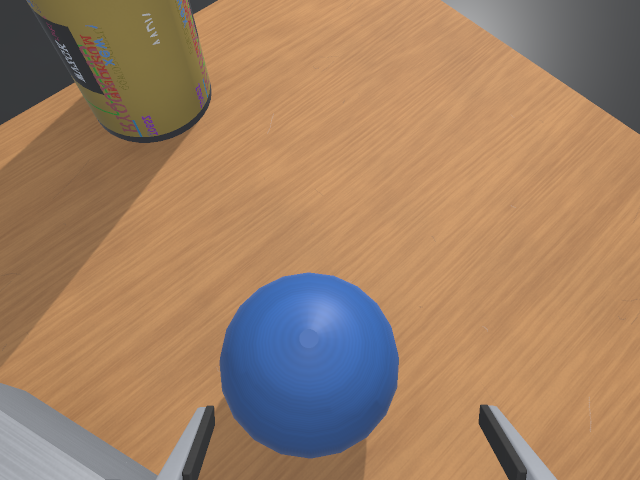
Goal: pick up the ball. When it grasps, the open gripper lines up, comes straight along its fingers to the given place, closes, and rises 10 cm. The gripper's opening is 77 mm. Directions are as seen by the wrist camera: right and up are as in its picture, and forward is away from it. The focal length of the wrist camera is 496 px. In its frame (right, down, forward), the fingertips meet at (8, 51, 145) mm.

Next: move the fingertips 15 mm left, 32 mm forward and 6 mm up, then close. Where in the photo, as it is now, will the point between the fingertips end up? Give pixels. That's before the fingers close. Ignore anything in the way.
(301, 366)

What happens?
It's held firmly, and lifts cleanly.
